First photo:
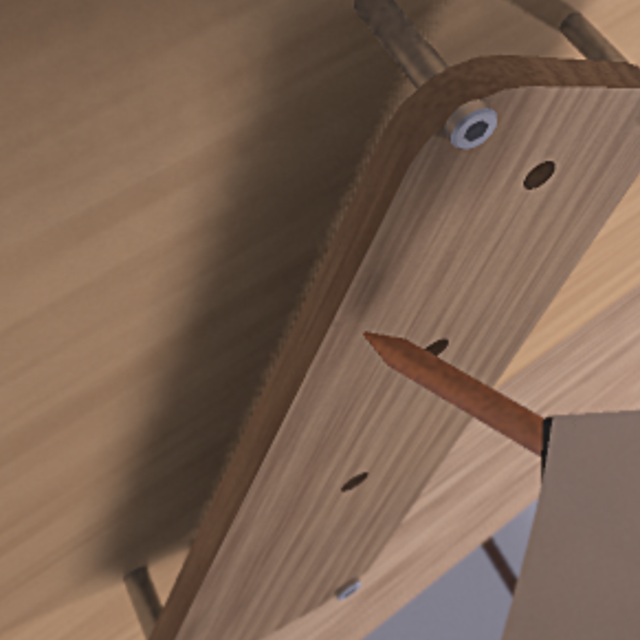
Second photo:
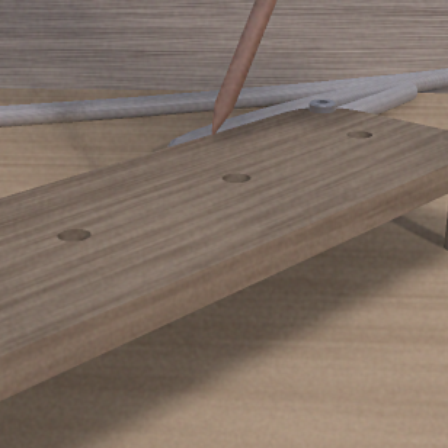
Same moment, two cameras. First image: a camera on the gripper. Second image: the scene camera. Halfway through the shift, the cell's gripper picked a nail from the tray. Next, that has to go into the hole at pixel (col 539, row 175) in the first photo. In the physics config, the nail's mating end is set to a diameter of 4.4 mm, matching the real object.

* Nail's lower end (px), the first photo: [364, 333]
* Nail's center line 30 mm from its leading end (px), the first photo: [530, 430]
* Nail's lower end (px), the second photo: [212, 134]
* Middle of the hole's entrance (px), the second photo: [359, 134]
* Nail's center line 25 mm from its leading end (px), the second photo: [256, 25]
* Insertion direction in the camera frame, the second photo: [0.01, 0.88, 0.48]
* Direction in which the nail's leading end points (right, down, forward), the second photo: [-0.38, 0.87, 0.32]
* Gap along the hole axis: 1.9 mm
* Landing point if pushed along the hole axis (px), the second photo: [212, 143]
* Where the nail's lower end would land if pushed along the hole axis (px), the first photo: [358, 323]
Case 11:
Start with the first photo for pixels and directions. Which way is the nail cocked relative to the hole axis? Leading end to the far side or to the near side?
Far side
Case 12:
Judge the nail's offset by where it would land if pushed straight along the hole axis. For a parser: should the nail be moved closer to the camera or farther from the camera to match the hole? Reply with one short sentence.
It should be moved closer to the camera.
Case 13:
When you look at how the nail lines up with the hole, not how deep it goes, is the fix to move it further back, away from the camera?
No
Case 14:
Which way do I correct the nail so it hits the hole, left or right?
right
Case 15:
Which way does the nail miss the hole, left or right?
left
